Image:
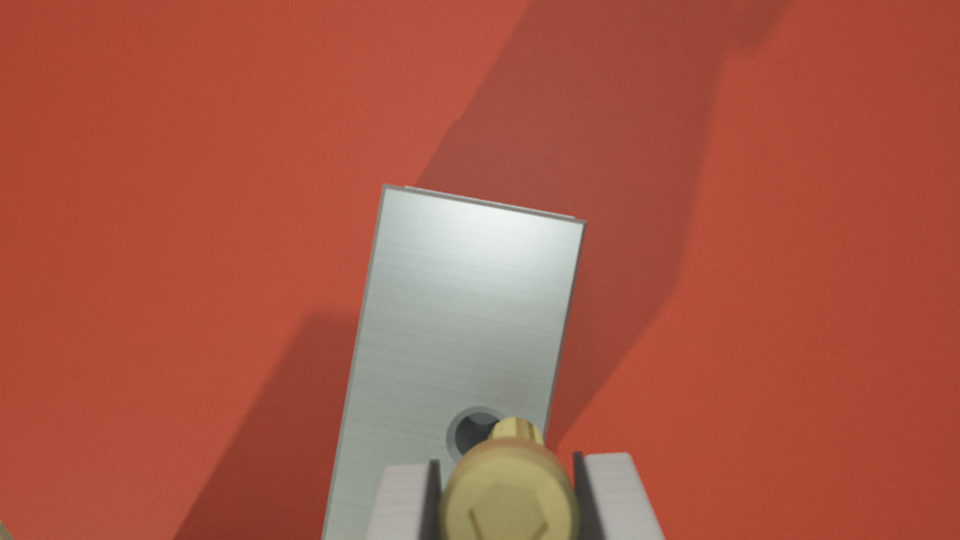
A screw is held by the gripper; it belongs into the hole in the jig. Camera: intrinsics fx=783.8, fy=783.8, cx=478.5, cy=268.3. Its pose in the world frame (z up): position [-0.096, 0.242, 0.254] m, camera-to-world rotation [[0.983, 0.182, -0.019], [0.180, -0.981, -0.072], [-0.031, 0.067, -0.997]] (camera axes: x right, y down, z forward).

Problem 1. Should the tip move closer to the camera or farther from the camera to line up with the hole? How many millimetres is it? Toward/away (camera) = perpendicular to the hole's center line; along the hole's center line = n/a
farther, 5.3 mm
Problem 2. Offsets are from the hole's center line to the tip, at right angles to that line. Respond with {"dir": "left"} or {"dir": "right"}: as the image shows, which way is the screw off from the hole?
{"dir": "right"}
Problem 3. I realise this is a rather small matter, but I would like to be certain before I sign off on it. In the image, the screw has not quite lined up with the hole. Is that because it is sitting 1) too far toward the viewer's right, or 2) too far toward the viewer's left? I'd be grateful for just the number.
1
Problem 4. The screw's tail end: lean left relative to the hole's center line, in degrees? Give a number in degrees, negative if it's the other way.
1.9
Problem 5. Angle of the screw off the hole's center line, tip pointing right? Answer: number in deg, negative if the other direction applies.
1.9
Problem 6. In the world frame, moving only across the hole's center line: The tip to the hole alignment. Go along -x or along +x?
-x
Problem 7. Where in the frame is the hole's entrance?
(480, 440)
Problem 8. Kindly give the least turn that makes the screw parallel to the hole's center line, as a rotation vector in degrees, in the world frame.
[7, 3, 0]
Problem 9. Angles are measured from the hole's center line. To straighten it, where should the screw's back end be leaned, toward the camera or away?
It should be leaned away from the camera.
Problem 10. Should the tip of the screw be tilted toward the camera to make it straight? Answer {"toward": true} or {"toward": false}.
{"toward": true}
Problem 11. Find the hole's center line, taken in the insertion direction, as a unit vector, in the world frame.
[0.00, 0.00, -1.00]
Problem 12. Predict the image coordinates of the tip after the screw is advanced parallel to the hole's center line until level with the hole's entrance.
(514, 419)
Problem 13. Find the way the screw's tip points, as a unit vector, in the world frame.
[0.05, -0.13, -0.99]
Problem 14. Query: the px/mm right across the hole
4.2
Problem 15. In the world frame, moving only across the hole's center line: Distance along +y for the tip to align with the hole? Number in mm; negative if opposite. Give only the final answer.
-6.4
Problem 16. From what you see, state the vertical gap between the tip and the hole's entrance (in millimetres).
20.3 mm
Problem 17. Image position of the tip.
(515, 444)
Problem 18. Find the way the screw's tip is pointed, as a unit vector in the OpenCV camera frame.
[0.06, 0.07, 1.00]
